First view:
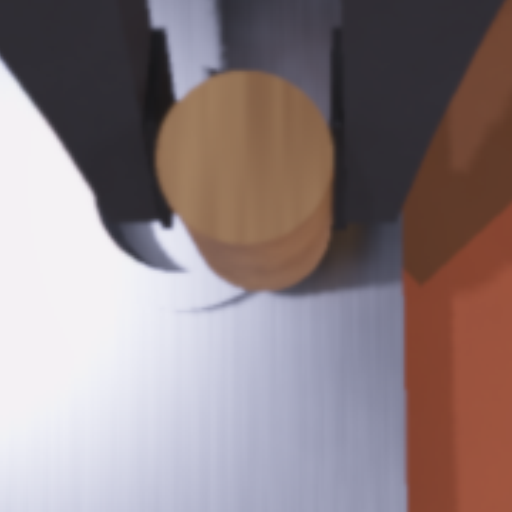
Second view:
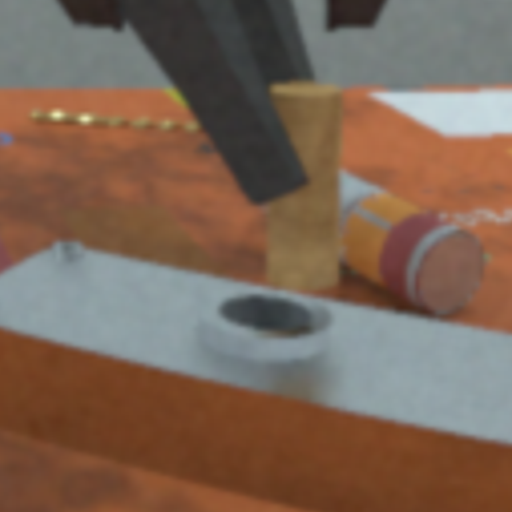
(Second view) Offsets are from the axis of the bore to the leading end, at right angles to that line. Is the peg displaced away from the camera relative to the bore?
Yes
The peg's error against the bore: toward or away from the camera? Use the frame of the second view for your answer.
Away
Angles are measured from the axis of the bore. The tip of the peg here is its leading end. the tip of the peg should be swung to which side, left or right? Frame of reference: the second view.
left
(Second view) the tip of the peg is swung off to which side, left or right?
right
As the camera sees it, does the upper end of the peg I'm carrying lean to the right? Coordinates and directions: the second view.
No
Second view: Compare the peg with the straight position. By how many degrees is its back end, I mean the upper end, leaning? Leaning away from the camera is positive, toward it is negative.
+3°
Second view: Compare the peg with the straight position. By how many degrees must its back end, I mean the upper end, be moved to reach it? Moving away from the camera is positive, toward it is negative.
-3°
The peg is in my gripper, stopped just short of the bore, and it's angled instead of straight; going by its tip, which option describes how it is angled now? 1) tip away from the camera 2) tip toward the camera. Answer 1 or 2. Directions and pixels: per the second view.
2
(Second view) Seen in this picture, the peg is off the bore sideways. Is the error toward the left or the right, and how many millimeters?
Toward the right, 6 mm
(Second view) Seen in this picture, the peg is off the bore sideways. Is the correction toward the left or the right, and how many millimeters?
Toward the left, 6 mm
